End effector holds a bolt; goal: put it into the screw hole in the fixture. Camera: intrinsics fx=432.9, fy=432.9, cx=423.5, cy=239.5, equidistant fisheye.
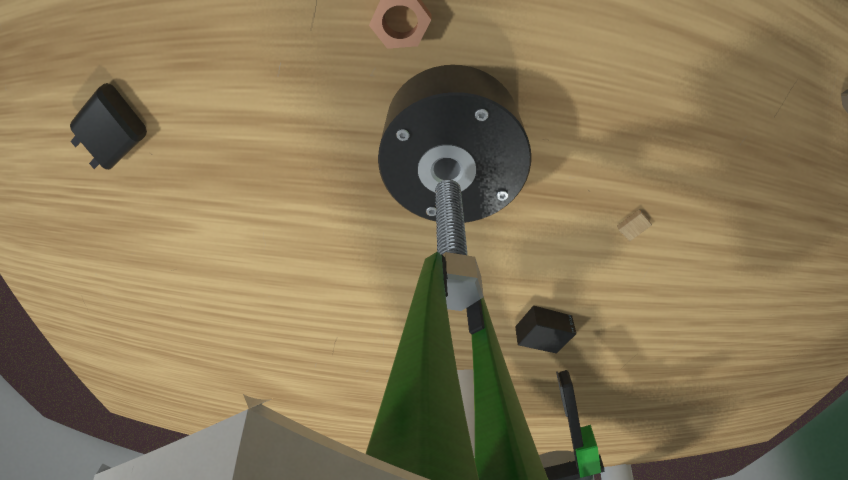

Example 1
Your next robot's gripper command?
It's lined up and straight, so push it straight in.

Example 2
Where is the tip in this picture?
(447, 189)

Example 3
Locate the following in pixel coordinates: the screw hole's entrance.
(447, 170)

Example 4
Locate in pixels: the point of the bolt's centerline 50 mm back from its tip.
(453, 270)

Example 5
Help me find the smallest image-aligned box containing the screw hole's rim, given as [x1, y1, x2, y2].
[433, 159, 460, 181]

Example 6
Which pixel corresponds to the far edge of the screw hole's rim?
(447, 182)

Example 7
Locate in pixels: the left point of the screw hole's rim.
(433, 171)

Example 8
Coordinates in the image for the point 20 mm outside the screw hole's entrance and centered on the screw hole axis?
(447, 194)

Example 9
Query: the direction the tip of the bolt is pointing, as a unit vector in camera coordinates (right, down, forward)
[0.00, -0.69, 0.73]

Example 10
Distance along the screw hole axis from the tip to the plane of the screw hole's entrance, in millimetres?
16.0 mm

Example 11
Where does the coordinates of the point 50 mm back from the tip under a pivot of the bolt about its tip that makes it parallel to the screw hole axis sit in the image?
(449, 267)

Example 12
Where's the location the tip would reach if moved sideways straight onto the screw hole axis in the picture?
(447, 189)

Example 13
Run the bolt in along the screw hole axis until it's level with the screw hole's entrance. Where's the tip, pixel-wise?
(447, 170)
